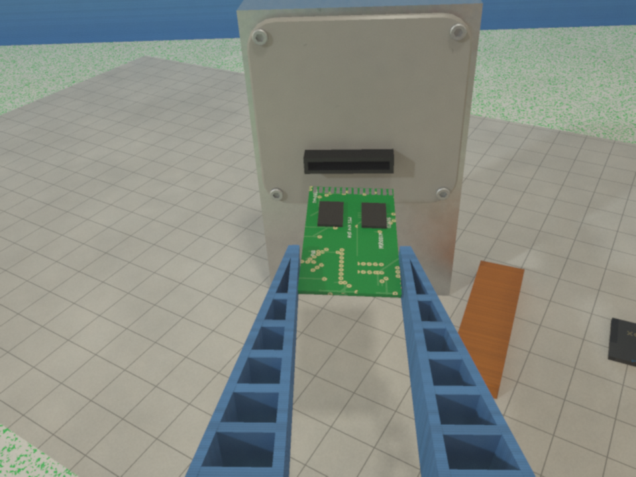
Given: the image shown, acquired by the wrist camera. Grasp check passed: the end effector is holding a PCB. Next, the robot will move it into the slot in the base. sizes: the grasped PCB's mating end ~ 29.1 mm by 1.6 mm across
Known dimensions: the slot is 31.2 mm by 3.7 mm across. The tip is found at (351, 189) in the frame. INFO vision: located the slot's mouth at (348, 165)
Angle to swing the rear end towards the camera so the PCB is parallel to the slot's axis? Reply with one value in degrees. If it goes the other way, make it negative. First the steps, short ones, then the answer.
If it were straight, the PCB would be seen about 31° from end-on
It's seen about 35° from end-on
Its rear end leans 35 - 31 = 4° further from the camera, so its tip points nearer to the camera
Answer: 4
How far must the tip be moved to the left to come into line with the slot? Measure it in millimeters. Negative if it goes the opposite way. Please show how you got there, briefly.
Tip at (351, 189), slot at (348, 165)
Gap along the axis ≈ 20.7 mm
Pushed straight in, it lands at (352, 160)
Its miss has a component of 3.6 px to the right
Scale that way ≈ 2.64 px/mm
Offset = 3.6 / 2.64 = 1.4 mm
Answer: 1.4
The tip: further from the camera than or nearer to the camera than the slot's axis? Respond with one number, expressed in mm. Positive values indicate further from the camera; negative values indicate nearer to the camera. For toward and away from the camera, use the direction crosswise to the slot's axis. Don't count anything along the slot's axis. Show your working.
Tip at (351, 189), slot at (348, 165)
Gap along the axis ≈ 20.7 mm
Pushed straight in, it lands at (352, 160)
Its miss has a component of 5.1 px nearer to the camera
Scale that way ≈ 2.34 px/mm
Offset = 5.1 / 2.34 = 2.2 mm
Answer: -2.2
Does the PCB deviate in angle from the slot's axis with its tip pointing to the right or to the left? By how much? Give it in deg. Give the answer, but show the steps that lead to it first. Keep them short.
Tip at (351, 189)
50 mm back along its center line: (349, 291)
If it were straight, that would be at (347, 281)
The difference has a component of 2.3 px to the right
At about 3.58 px/mm, that's 2.3 / 3.58 = 0.6 mm
Its rear end leans asin(0.6 / 50) = 1° that way, so its tip points to the left
Answer: Left, 1°
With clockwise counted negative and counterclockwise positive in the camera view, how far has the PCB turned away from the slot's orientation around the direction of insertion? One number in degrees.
-3°
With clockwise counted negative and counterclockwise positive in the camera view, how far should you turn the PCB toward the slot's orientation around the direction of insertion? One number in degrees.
+3°
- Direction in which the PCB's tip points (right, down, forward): [0.05, -0.64, 0.77]
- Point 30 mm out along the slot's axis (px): (346, 208)
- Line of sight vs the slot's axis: 29°
